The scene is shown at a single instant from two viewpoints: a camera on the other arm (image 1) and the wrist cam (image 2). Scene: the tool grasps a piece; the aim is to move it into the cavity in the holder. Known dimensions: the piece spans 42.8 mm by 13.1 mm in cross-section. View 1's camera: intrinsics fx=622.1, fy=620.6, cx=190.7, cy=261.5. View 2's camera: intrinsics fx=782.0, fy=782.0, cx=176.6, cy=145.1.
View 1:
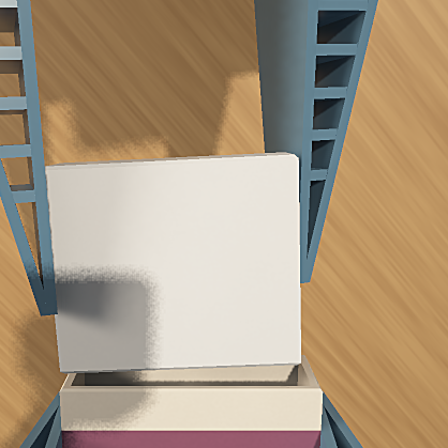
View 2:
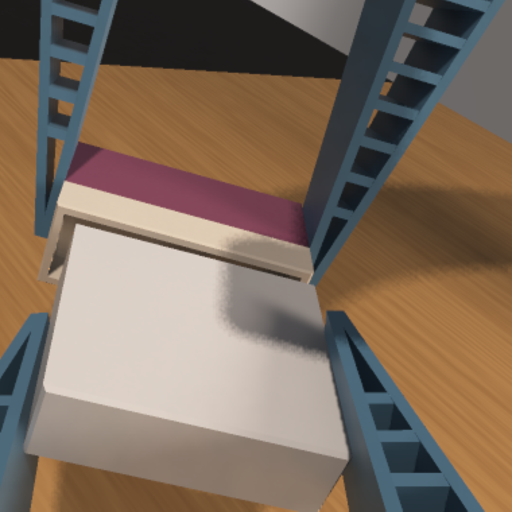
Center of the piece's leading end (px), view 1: (181, 357)
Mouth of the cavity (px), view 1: (191, 370)
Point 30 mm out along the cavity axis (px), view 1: (191, 216)
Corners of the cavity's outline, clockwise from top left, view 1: (83, 357), (298, 357), (311, 385), (70, 385)
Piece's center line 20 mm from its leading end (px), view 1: (175, 253)
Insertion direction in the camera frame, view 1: [0.00, 0.98, 0.22]
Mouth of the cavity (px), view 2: (173, 277)
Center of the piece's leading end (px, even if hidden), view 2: (186, 281)
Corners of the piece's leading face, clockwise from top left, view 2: (79, 225), (309, 284), (284, 334), (62, 278)
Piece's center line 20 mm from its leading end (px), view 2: (187, 364)
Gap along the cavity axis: 0.0037 m
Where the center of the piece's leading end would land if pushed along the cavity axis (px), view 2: (187, 269)
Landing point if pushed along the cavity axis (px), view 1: (181, 375)
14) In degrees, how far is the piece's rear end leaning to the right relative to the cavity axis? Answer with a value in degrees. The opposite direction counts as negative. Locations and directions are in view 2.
2.5
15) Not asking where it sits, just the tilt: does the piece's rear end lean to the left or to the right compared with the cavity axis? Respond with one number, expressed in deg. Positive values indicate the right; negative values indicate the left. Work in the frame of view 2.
2.5
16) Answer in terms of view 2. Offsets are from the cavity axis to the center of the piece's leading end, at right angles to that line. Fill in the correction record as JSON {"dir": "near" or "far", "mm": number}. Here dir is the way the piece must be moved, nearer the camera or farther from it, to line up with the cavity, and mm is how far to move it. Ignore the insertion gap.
{"dir": "far", "mm": 2.0}
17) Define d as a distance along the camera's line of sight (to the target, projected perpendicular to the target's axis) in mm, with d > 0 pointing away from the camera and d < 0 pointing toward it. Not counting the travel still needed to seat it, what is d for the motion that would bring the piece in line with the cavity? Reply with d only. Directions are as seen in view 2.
2.0
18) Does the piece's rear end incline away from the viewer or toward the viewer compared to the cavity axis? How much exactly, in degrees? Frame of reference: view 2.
1.6° away
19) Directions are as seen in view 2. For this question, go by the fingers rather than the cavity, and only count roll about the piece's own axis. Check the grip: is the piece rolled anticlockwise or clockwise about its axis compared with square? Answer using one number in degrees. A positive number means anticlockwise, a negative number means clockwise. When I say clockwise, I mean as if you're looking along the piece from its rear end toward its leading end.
-18.3
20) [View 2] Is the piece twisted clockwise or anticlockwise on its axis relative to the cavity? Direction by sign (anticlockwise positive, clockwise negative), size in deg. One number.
-1.2
